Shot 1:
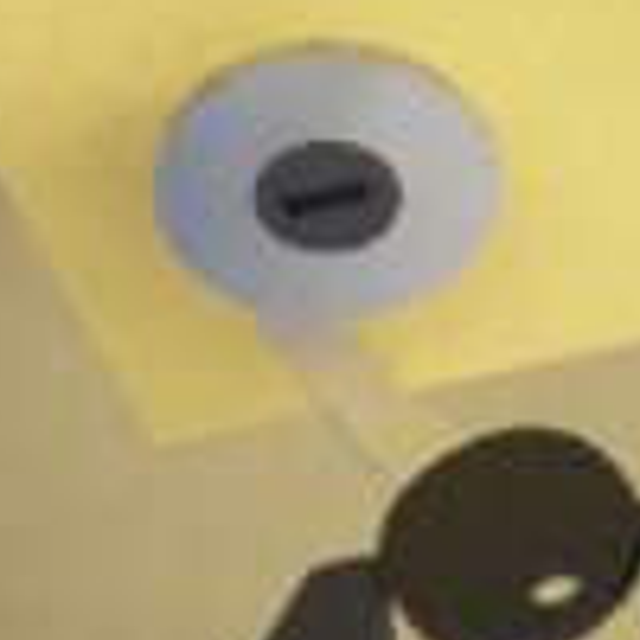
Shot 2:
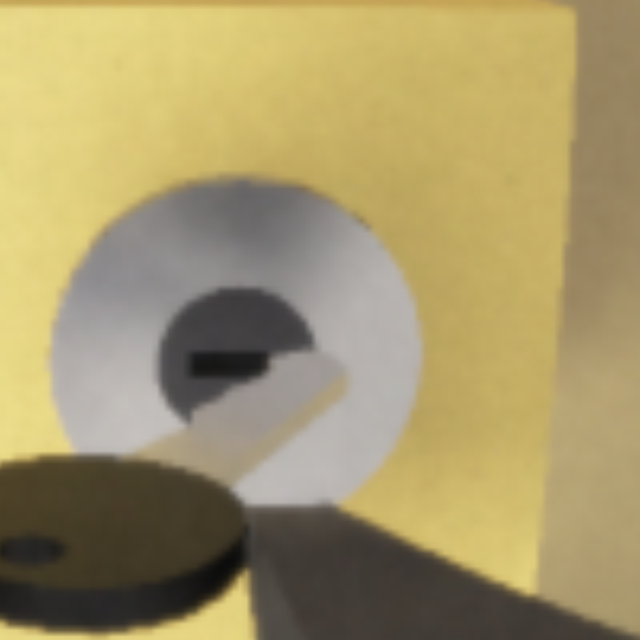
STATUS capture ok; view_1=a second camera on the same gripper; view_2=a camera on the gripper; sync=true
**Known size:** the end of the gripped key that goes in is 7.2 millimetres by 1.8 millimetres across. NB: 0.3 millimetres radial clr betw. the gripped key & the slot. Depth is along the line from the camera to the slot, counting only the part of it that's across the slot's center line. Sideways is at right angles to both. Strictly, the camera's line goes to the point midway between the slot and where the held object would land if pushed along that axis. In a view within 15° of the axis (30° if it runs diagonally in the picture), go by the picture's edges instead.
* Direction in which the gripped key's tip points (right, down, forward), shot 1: [-0.46, -0.61, 0.64]
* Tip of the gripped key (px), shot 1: (277, 297)
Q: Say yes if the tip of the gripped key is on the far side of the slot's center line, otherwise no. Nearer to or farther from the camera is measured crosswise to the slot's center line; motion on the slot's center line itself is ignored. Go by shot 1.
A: Yes
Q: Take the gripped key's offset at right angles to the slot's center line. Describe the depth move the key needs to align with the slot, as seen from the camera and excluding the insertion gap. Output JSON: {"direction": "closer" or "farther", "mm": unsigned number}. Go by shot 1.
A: {"direction": "closer", "mm": 4.3}
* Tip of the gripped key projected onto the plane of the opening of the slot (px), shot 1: (278, 234)
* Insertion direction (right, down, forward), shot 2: [0.00, -0.23, 0.97]
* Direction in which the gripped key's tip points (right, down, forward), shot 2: [0.50, -0.21, 0.84]
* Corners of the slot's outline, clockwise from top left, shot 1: (281, 199), (365, 178), (373, 198), (289, 218)
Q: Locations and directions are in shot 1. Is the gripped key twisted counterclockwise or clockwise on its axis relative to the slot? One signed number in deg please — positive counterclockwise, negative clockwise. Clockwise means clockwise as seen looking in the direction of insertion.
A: 0
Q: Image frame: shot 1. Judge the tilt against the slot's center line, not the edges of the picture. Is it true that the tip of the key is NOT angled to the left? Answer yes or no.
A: no
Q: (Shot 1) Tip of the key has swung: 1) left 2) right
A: 1
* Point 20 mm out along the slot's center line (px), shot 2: (262, 452)
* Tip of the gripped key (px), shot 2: (318, 363)
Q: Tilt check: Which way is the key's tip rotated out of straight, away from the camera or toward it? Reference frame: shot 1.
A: The tip is rotated 11° away from the camera.
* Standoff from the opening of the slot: 8.2 mm
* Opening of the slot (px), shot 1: (327, 198)
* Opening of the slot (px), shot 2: (237, 364)
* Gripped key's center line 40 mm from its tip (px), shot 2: (49, 560)
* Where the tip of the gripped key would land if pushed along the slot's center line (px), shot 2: (304, 332)
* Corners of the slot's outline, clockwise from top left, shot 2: (189, 350), (284, 350), (283, 378), (189, 378)
